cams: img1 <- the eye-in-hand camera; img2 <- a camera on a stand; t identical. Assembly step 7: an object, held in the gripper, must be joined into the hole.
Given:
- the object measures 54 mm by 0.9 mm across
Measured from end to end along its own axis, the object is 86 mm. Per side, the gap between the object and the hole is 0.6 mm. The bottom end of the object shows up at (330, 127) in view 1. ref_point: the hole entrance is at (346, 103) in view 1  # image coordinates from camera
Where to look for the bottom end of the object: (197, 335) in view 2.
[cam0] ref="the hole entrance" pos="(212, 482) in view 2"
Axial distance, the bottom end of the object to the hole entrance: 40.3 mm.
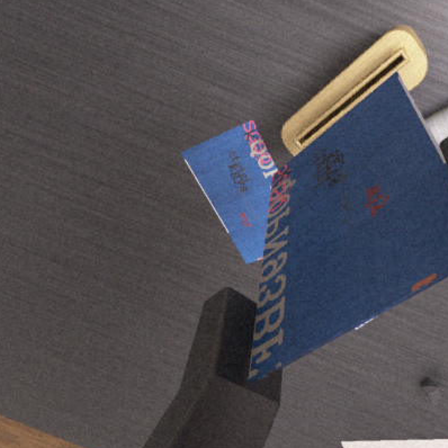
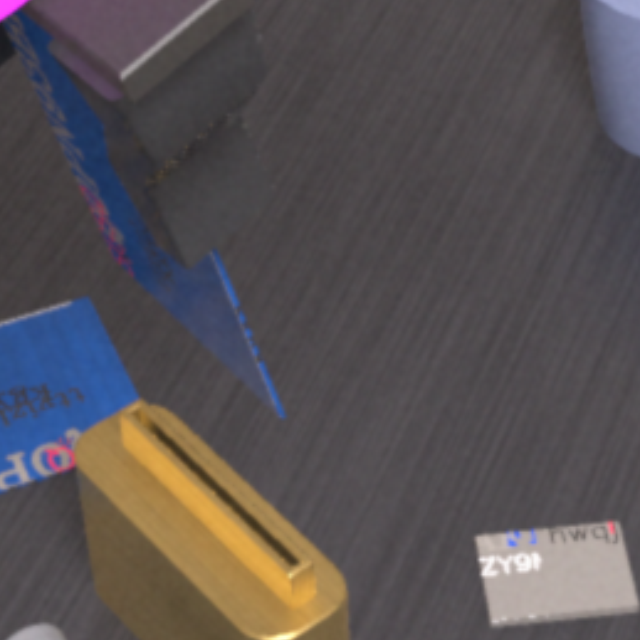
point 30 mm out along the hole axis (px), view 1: (335, 120)
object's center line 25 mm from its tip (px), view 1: (334, 163)
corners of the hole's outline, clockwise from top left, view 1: (298, 140), (400, 55), (403, 60), (301, 144)
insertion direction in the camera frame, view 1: [0.19, -0.53, 0.83]
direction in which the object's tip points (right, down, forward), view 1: [-0.03, -0.66, 0.75]
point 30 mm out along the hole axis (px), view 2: (200, 374)
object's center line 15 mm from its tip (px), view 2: (177, 291)
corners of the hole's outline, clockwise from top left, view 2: (130, 411), (139, 406), (300, 559), (291, 564)
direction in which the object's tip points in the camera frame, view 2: [0.20, 0.63, 0.75]
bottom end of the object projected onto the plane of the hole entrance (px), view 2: (213, 482)
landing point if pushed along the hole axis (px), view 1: (346, 103)

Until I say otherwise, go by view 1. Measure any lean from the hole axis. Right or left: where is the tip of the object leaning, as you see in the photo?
left

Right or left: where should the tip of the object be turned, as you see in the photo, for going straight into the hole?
right

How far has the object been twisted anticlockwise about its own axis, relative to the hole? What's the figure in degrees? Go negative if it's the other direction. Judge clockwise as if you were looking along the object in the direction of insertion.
0

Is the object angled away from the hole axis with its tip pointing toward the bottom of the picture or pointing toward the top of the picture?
up

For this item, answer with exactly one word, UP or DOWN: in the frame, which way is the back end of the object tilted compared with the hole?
DOWN

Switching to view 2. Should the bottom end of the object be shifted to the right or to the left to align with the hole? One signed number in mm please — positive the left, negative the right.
0.1
